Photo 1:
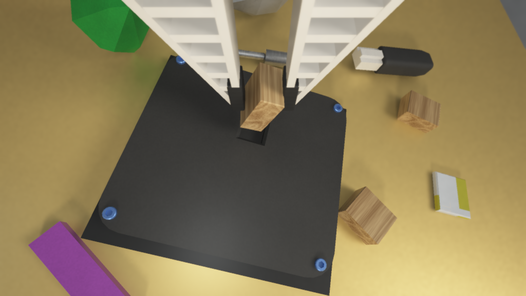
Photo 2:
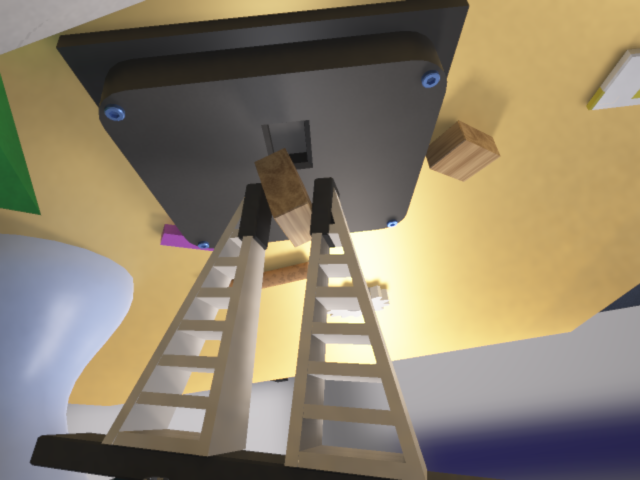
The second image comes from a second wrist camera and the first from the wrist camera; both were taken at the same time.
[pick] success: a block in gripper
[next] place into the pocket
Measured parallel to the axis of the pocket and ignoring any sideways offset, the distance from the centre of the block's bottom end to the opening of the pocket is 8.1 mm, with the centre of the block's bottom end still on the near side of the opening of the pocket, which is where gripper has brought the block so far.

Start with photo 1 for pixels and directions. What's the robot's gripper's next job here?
Swing the block's tail end 12.6 deg to the left and 5.4 deg nearer to the camera, pivoting on its leading end. Turn it 12.7 deg clockwise, as seen from its tail end. Move the block 3.3 mm to the right and 0.9 mm further from the camera. Then push it straight in.
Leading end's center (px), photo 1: (250, 112)
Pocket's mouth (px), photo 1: (255, 121)
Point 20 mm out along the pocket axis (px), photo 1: (264, 97)
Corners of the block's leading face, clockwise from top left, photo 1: (240, 92), (260, 97), (260, 131), (239, 127)
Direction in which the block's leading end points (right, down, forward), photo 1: [-0.42, 0.37, 0.83]
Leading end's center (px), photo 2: (280, 172)
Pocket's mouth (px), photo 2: (289, 148)
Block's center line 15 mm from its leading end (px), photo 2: (295, 212)
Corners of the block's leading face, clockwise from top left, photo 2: (253, 161), (284, 146), (303, 183), (275, 195)
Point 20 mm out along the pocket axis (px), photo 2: (294, 204)
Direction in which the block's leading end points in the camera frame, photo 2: [-0.33, -0.79, 0.52]
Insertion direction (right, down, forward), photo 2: [-0.11, -0.88, 0.46]
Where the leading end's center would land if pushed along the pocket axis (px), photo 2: (278, 151)
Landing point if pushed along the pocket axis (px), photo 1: (247, 121)
